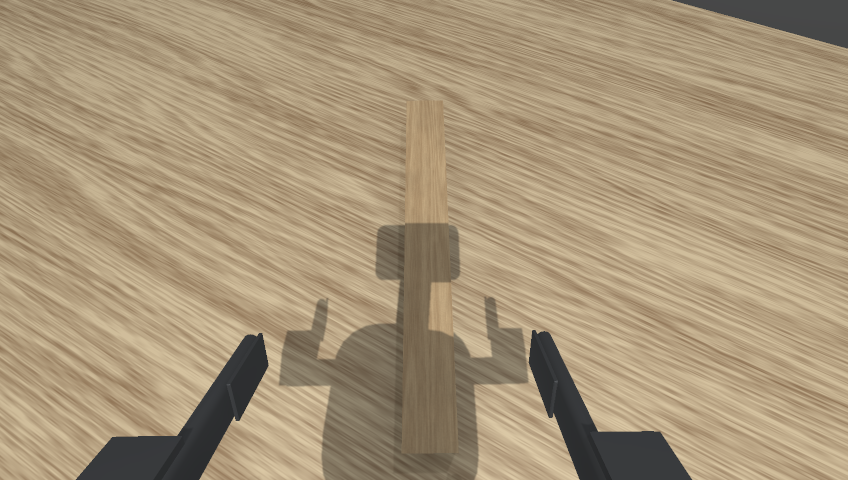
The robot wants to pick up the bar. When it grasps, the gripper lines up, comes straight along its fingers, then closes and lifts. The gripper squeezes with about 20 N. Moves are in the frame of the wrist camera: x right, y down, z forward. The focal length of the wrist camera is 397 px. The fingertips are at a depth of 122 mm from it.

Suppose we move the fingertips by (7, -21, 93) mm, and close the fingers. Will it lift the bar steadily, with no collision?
Yes.
